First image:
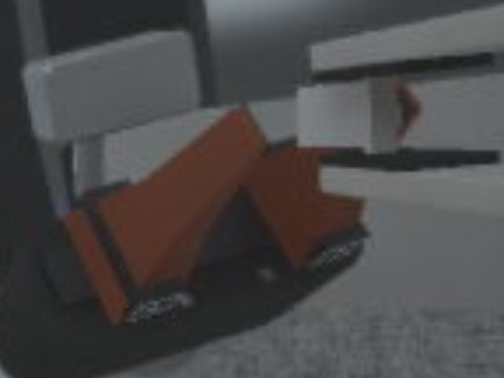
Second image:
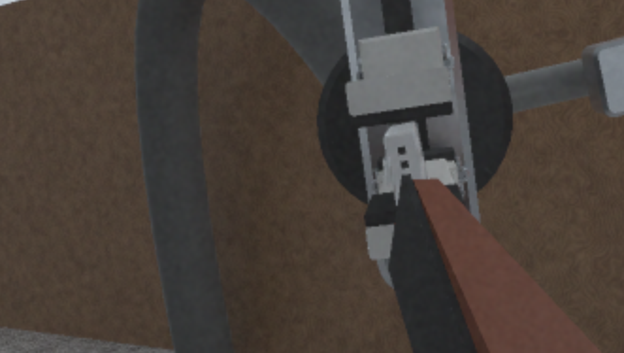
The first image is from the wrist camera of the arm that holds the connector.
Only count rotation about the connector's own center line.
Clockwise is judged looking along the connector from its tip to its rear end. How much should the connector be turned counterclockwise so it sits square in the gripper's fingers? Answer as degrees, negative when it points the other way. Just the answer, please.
-4
